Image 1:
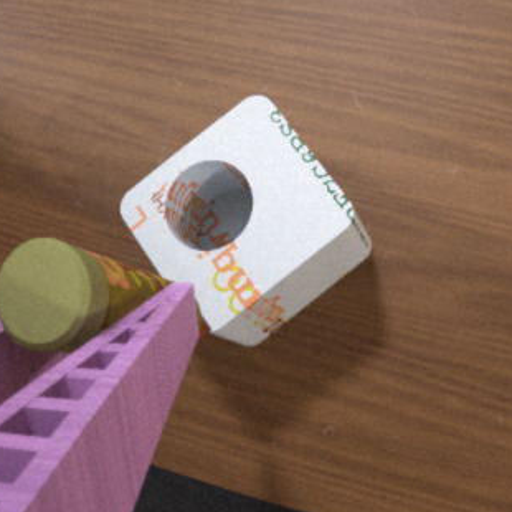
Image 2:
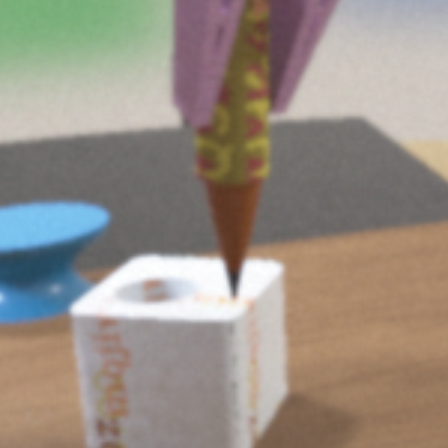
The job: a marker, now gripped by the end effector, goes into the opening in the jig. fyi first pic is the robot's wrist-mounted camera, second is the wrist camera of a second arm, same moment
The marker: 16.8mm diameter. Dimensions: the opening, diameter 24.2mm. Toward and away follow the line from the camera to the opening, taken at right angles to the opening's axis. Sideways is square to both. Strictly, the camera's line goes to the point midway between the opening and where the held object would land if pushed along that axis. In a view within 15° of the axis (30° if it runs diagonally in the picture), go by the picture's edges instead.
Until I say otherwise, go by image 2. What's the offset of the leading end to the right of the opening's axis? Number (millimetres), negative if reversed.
19.3
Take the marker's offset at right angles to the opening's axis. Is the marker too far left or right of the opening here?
right
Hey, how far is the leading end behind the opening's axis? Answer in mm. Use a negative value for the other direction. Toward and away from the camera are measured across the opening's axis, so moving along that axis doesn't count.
-26.2
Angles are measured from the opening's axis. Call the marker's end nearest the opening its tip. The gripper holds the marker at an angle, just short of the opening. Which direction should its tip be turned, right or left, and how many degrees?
Right, 2 degrees
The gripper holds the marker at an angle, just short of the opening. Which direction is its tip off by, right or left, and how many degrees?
Left, 2 degrees
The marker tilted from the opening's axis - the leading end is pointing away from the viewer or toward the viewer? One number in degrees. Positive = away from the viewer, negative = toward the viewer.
3
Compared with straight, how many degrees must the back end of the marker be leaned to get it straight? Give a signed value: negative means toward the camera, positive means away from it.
+3°
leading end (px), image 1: (207, 329)
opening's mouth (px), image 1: (208, 204)
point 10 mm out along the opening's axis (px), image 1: (196, 194)
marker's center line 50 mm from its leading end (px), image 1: (128, 313)
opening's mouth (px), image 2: (157, 289)
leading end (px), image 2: (234, 298)
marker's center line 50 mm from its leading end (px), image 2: (232, 93)
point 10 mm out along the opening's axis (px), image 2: (154, 253)
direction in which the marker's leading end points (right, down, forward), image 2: [0.00, 0.86, 0.51]
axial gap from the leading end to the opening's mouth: 4.8 mm
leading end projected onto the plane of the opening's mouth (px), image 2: (235, 317)
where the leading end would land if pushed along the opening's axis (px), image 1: (213, 331)
